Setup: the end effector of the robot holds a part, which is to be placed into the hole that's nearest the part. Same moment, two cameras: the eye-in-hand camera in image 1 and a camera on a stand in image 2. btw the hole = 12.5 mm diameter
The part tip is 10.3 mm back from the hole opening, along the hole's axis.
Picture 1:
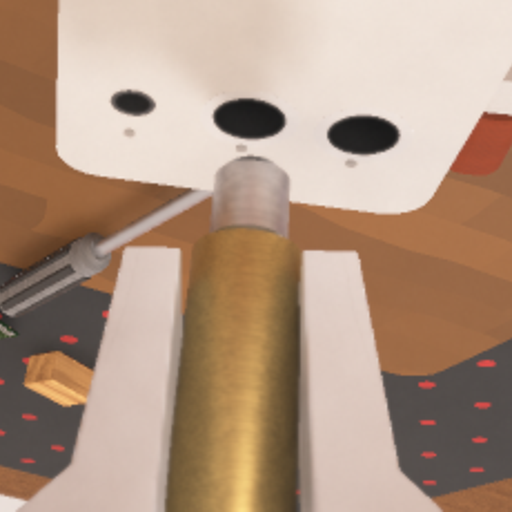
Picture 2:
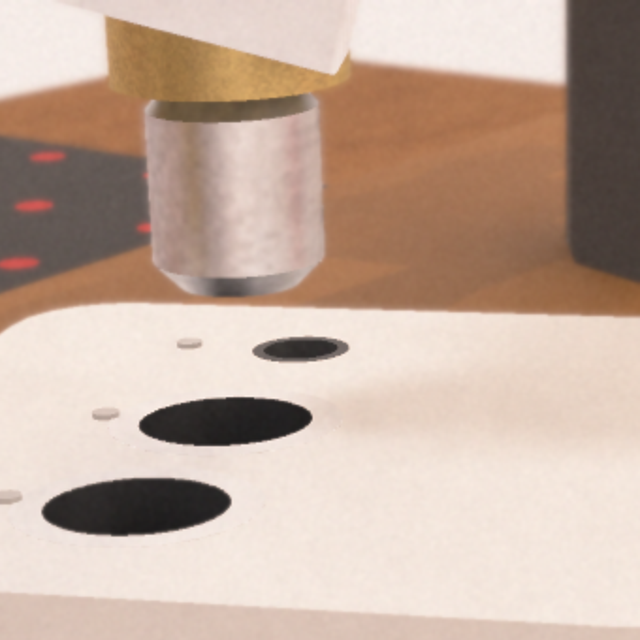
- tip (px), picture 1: (253, 169)
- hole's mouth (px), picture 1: (249, 119)
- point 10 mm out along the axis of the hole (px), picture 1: (245, 173)
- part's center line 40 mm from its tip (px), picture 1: (233, 452)
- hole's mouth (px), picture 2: (225, 421)
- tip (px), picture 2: (240, 282)
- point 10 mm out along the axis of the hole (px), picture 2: (218, 283)
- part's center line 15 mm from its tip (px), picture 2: (229, 64)
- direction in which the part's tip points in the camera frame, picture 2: [0.04, 0.93, 0.38]
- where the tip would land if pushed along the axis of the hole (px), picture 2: (247, 426)
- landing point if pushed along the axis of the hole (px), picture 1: (257, 113)
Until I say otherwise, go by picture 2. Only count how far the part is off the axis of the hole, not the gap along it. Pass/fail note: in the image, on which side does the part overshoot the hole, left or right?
Right
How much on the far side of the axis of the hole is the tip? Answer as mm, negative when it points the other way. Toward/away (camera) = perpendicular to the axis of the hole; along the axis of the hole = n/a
-2
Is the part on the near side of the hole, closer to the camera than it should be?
Yes
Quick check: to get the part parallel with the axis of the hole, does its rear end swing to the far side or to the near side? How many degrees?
0°
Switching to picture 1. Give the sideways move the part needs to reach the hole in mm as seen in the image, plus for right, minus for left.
-1 mm
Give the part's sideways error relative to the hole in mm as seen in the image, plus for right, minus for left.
+1 mm
